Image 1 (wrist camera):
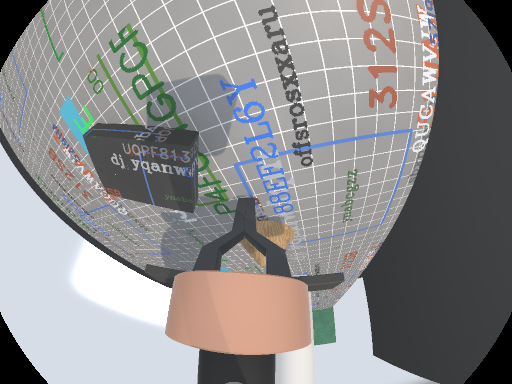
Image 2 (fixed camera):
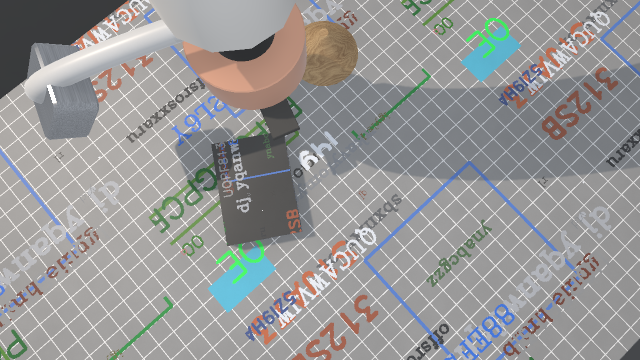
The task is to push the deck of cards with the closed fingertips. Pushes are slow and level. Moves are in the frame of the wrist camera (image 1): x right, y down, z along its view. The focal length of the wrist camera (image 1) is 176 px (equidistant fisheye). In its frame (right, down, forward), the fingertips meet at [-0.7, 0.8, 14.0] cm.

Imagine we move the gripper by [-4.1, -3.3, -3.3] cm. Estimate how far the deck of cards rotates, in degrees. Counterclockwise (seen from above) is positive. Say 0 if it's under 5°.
16

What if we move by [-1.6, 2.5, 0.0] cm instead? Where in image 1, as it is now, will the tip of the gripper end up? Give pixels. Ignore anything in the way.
[227, 233]
